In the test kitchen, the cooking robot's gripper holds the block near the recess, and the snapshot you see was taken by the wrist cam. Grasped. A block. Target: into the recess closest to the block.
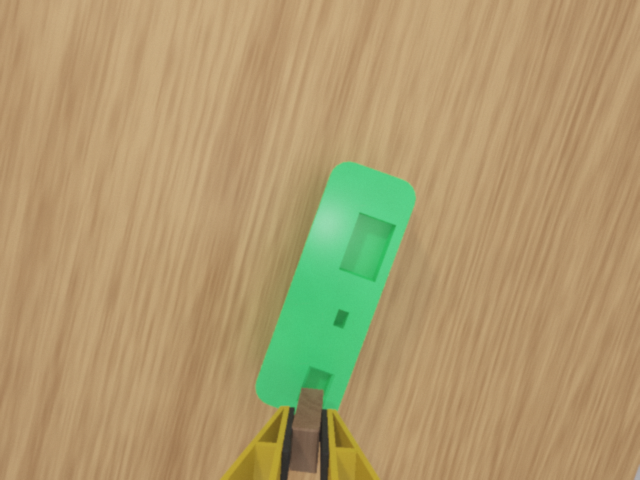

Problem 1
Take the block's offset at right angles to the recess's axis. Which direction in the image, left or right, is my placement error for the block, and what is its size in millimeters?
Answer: Left, 1.3 mm

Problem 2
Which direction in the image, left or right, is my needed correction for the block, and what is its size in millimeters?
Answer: Right, 1.3 mm

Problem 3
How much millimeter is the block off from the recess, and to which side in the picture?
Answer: 1.3 mm to the left

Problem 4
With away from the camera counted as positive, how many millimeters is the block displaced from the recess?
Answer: 3.3 mm

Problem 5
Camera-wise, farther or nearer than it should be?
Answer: Farther

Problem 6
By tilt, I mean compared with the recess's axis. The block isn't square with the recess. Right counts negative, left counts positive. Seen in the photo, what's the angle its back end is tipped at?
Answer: 3°

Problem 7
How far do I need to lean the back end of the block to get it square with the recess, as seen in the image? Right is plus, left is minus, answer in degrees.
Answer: 3°

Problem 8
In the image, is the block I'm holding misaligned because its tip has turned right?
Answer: Yes

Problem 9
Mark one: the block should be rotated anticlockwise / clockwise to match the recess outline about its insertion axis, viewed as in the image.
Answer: clockwise
